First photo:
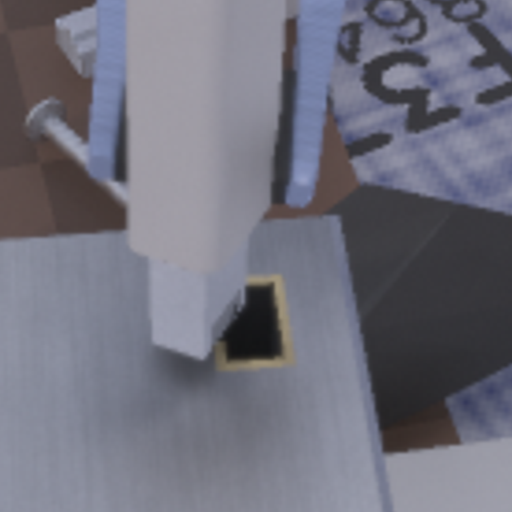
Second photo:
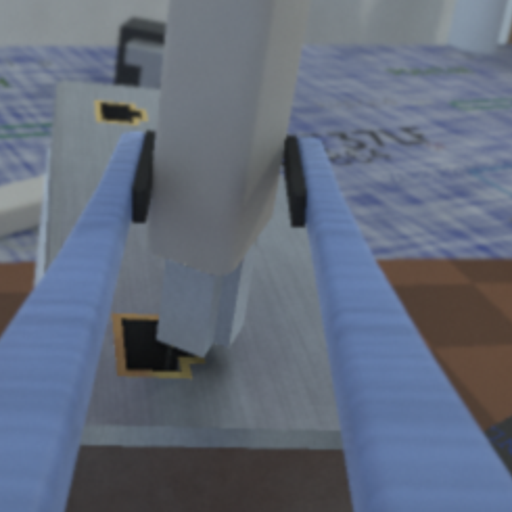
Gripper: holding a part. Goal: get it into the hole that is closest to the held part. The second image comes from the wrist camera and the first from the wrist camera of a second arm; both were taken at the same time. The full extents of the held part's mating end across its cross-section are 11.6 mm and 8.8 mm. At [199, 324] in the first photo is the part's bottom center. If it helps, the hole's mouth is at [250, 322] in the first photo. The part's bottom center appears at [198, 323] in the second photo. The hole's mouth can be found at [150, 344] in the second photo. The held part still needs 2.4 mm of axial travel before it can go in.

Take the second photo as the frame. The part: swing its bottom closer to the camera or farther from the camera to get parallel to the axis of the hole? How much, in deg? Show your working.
Bottom at [198, 323]
30 mm back along its center line: [225, 126]
If it were straight, that would be at [232, 112]
The difference has a component of 12.4 px closer to the camera
At about 2.65 px/mm, that's 12.4 / 2.65 = 4.7 mm
Its upper end leans asin(4.7 / 30) = 9° that way, so its bottom points farther from the camera
Answer: Closer, 9 deg

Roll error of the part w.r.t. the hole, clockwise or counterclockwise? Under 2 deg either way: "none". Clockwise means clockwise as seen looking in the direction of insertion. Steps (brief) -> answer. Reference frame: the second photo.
Across its bottom, its midline runs from [168, 312] to [228, 335]
Matched to the hole, that would run from [165, 323] to [230, 323]
So it's rolled about 31° clockwise
Answer: Clockwise

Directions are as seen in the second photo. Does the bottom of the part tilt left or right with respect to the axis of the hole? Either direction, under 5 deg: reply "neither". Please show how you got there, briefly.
Bottom at [198, 323]
30 mm back along its center line: [225, 126]
If it were straight, that would be at [232, 112]
The difference has a component of 6.1 px left
At about 8.29 px/mm, that's 6.1 / 8.29 = 0.7 mm
Its upper end leans asin(0.7 / 30) = 1° that way, so its bottom points right
Answer: neither

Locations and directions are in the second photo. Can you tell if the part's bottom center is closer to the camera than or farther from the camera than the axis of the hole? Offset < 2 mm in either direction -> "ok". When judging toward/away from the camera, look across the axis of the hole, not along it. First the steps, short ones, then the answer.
The second photo: bottom at [198, 323], hole at [150, 344]
The first photo: bottom at [199, 324], hole at [250, 322]
Let g be the gap along the axis, d the offset away from the second photo's camera, and s the offset to the right in the second photo
s ≈ 5.8 mm
In the second photo it looks 3.5 mm out along the axis: 0.84 g + 0.54 d - 0.02 s = 3.5
In the first photo it looks -0.2 mm out along the axis: 0.65 g - 0.76 d + 0.07 s = -0.2
Solving: g = 2.4 mm, d = 2.9 mm
Answer: Farther
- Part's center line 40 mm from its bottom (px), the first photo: [207, 31]
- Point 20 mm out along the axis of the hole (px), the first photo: [250, 206]
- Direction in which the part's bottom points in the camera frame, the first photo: [-0.05, 0.72, 0.69]
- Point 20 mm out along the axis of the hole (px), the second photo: [170, 206]
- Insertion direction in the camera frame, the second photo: [-0.15, 0.94, 0.31]
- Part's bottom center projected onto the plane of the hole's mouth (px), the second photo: [195, 339]
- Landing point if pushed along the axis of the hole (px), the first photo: [199, 337]

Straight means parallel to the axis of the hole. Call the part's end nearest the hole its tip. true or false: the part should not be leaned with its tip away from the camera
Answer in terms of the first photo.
false

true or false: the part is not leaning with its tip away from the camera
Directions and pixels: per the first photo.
true
